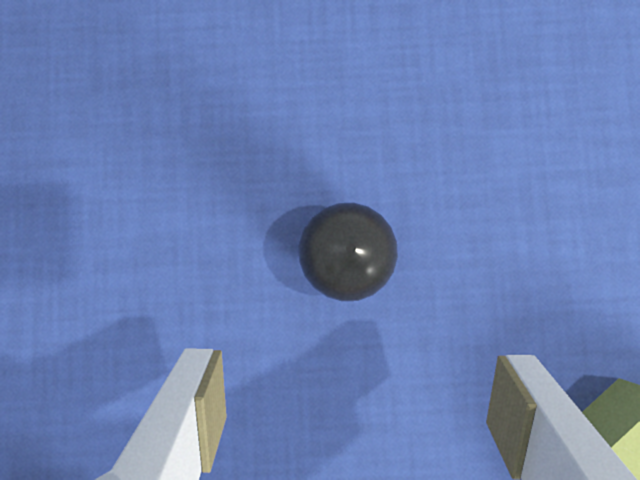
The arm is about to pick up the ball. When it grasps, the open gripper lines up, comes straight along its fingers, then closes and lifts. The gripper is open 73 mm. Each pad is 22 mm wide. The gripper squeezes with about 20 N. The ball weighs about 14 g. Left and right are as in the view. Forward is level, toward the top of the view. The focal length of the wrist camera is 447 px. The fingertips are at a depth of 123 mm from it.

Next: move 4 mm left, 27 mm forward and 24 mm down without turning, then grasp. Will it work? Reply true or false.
false

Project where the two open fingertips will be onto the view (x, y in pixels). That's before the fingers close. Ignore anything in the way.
[229, 283] and [448, 287]

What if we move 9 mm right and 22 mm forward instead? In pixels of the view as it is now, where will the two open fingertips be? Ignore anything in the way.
[258, 304] and [520, 308]

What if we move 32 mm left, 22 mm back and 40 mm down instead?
[160, 420] and [363, 424]

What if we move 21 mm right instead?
[300, 384] and [567, 389]

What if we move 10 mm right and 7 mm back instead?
[261, 410] and [529, 415]

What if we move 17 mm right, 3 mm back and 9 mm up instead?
[283, 403] and [571, 409]

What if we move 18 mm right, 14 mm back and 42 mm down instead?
[299, 397] and [499, 401]
